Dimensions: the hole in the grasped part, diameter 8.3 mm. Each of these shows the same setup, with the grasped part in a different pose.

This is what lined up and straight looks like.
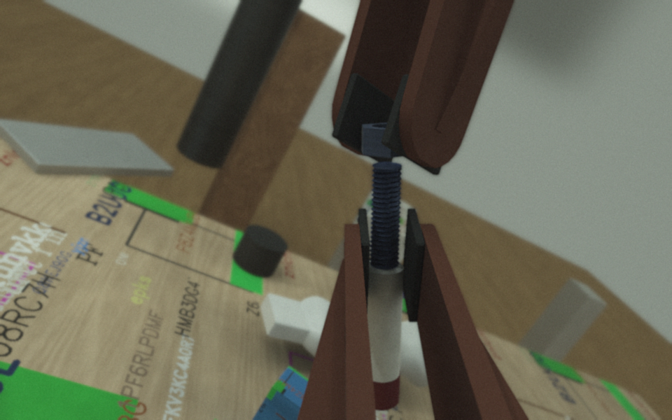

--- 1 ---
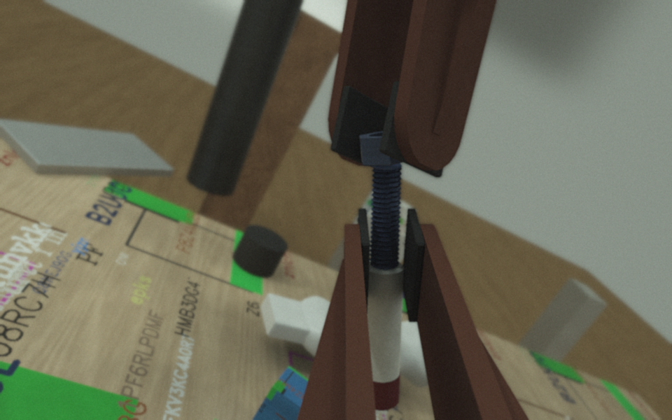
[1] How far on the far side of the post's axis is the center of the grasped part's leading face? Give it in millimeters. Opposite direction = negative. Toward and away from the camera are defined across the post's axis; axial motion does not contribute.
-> 0

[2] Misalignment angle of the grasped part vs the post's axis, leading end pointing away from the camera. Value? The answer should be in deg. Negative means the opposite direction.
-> -1
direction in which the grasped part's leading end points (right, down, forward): [0.11, 0.96, 0.25]
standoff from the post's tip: 1 mm

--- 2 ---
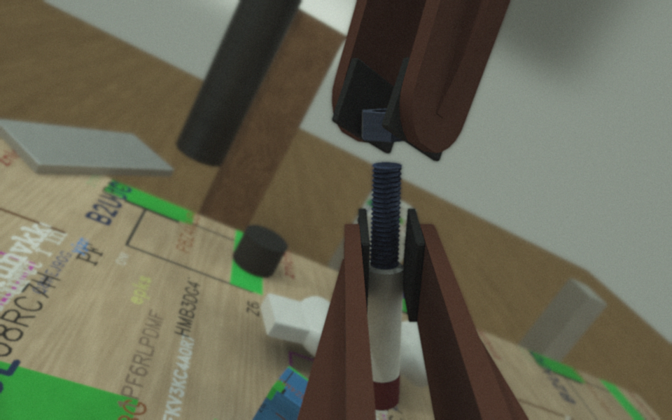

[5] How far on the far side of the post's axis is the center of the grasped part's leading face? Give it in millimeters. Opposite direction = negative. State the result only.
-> 0

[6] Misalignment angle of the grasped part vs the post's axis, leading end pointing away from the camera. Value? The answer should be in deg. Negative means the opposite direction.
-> 0
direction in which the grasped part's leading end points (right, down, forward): [0.00, 0.96, 0.27]
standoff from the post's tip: 7 mm

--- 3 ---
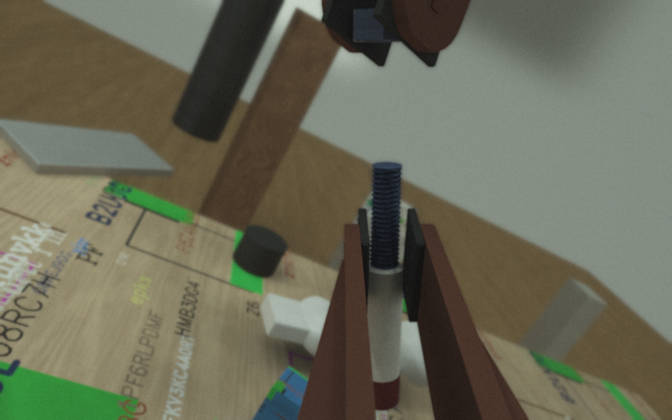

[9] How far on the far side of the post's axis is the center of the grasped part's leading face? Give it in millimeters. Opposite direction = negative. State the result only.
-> 1

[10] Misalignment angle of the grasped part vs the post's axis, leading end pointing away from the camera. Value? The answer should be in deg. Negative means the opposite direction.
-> 0
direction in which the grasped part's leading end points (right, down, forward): [0.00, 0.96, 0.28]
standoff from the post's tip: 30 mm

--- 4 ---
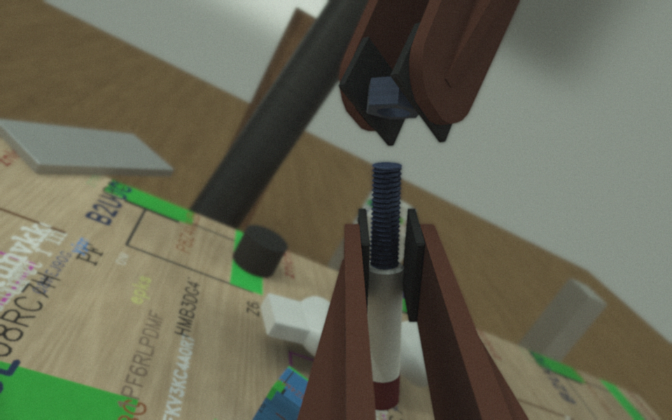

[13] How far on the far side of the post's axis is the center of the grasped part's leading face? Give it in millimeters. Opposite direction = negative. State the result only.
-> -1

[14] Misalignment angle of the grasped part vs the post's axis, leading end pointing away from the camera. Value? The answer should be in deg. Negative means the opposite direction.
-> -20
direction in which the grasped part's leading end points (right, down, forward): [-0.10, 0.99, -0.06]
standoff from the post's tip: 13 mm

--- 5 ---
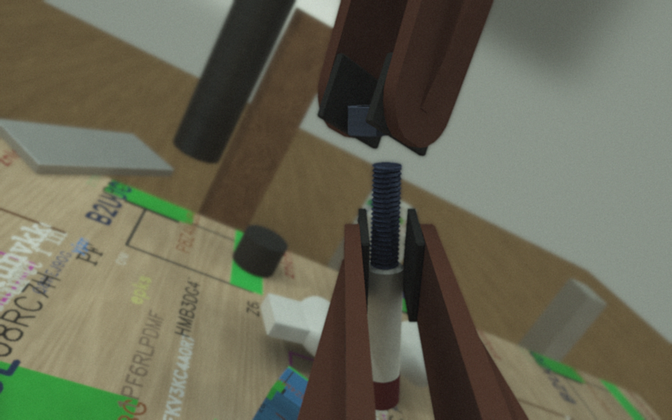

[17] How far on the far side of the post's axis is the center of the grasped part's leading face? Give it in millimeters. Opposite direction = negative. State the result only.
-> 1

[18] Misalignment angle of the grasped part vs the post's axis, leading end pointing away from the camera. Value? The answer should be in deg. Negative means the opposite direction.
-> -1
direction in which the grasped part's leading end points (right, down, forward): [0.02, 0.97, 0.25]
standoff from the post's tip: 8 mm

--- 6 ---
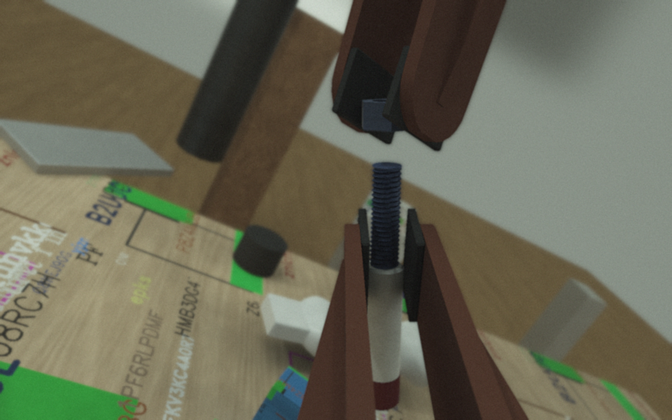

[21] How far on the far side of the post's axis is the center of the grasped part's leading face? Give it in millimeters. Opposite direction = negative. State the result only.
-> 0

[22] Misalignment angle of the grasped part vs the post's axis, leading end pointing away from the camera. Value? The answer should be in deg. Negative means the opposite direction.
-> 0
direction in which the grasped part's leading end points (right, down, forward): [0.00, 0.96, 0.28]
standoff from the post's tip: 9 mm

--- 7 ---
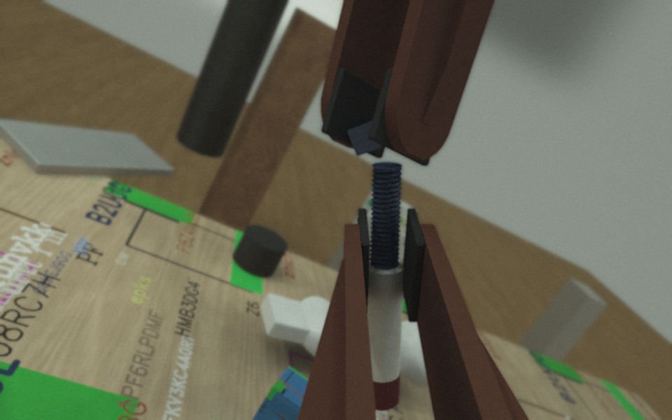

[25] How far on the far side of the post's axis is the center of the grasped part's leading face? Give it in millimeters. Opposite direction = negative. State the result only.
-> 0

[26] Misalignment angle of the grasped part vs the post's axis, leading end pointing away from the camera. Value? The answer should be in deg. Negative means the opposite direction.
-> -6
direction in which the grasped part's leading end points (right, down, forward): [0.36, 0.92, 0.13]
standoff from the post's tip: 4 mm
